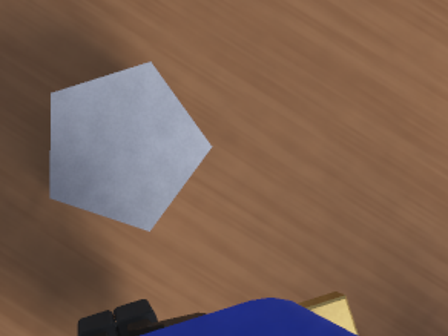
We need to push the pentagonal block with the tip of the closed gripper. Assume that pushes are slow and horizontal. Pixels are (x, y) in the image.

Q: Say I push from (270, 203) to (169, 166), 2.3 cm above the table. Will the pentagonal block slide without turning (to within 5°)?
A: Yes.
